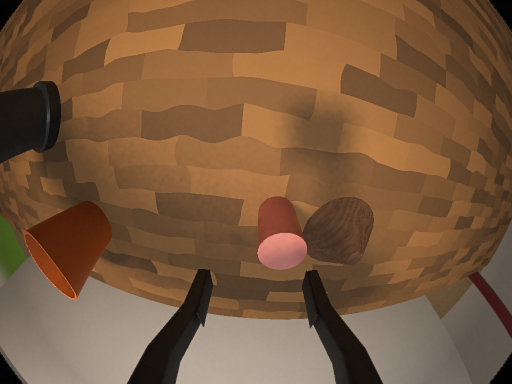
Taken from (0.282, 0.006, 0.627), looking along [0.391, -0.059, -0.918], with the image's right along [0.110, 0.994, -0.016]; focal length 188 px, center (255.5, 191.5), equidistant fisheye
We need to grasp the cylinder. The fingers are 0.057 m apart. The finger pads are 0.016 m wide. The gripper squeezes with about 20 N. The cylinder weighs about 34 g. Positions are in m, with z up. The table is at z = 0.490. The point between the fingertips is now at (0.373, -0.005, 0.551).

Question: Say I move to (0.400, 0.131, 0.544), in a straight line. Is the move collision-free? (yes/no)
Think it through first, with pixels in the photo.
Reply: Path of the gripper's tip: (257, 280) to (414, 262)
Height above the table: 0.061 m to 0.054 m
Nothing is in the way.
Answer: yes

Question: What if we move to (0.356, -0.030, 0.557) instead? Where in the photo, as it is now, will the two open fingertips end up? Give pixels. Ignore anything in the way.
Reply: (163, 264) and (260, 272)

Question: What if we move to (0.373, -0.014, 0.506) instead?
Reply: (212, 236) and (282, 237)
